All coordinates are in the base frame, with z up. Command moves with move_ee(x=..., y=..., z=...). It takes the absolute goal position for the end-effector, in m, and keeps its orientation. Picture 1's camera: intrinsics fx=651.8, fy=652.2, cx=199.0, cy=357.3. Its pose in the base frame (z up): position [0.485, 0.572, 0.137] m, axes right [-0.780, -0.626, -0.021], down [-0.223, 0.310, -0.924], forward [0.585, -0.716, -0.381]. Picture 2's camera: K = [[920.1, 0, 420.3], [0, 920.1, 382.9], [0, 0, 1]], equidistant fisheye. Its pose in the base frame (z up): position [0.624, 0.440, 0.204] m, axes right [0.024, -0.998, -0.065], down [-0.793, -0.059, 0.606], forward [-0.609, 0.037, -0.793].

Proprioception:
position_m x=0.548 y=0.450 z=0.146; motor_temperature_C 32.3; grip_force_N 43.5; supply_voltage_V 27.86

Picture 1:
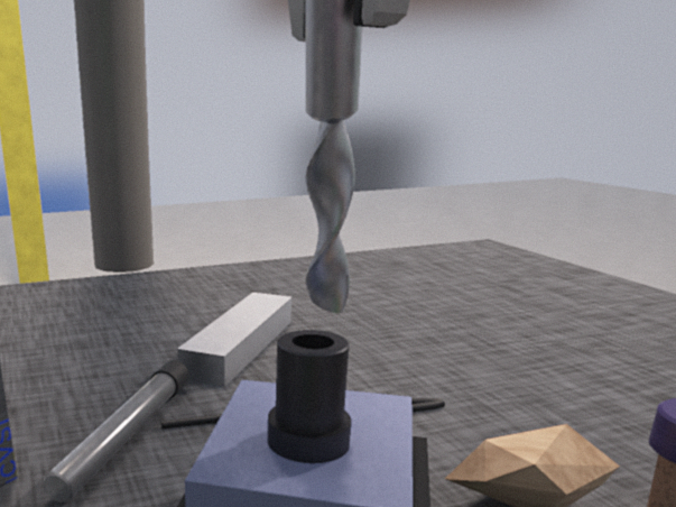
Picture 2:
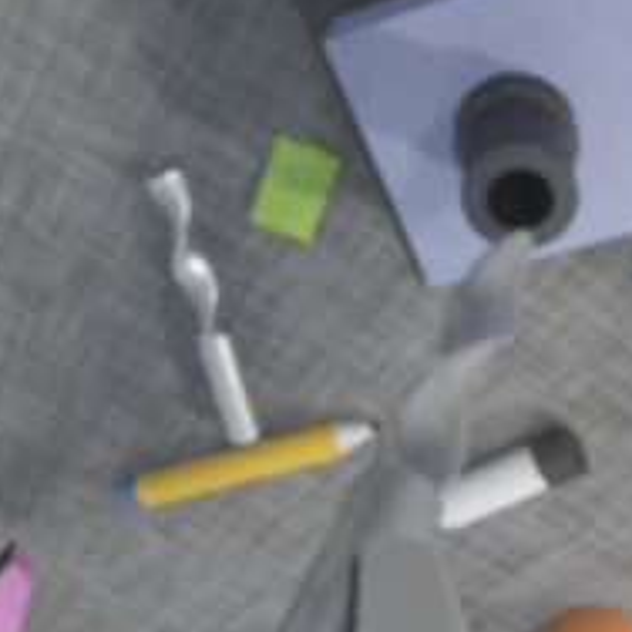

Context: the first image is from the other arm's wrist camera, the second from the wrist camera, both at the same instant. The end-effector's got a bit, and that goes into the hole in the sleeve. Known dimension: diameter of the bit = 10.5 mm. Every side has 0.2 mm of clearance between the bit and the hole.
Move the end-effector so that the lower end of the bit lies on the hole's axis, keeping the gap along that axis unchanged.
move_ee(x=0.552, y=0.449, z=0.146)

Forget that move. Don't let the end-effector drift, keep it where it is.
move_ee(x=0.548, y=0.450, z=0.146)

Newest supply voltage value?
27.86 V
